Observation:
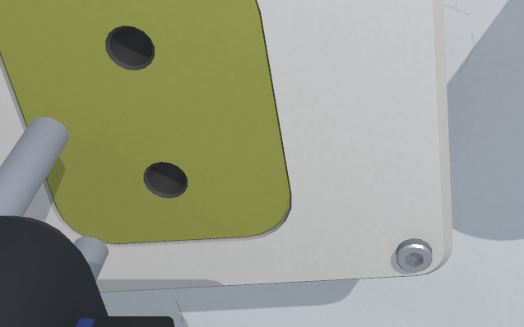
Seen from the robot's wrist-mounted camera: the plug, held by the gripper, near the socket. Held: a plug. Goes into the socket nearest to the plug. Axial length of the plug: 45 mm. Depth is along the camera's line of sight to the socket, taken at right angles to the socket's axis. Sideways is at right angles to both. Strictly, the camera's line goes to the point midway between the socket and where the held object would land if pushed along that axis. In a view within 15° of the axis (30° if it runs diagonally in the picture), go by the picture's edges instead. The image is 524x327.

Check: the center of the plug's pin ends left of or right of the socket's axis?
left
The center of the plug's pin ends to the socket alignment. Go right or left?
right
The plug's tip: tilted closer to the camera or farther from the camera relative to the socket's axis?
closer
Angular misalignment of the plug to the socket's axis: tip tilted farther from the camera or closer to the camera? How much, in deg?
6.9° closer
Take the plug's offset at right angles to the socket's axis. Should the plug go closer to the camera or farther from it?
Closer
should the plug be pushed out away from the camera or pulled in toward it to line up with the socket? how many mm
pulled in toward the camera, 9.9 mm
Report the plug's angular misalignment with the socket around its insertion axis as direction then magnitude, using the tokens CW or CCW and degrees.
CW 3.9
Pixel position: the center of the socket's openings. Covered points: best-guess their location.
[148, 117]
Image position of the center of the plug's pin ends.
[73, 191]
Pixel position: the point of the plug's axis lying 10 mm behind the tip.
[39, 253]
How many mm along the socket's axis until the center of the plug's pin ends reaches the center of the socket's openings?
6.9 mm
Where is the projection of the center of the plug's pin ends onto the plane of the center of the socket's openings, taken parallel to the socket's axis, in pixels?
[93, 160]
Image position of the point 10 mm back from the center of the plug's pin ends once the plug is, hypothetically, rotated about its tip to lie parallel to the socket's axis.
[38, 244]
